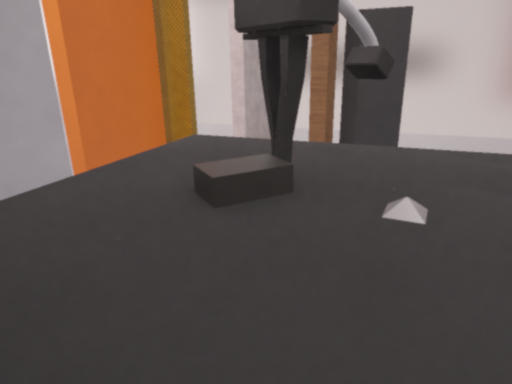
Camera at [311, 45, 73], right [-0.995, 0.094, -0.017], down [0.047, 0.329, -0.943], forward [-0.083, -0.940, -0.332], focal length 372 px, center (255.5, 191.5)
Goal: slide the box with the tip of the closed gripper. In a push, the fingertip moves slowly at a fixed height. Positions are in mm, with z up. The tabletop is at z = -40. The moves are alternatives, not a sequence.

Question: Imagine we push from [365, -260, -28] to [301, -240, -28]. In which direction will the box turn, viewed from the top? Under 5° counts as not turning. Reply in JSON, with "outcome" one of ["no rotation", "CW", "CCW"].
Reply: {"outcome": "CCW"}

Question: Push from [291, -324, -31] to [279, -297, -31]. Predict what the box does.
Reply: It slides, and turns clockwise by about 15° (seen from above).

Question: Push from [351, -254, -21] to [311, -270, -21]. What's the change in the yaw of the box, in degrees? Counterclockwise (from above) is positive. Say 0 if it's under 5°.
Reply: 0
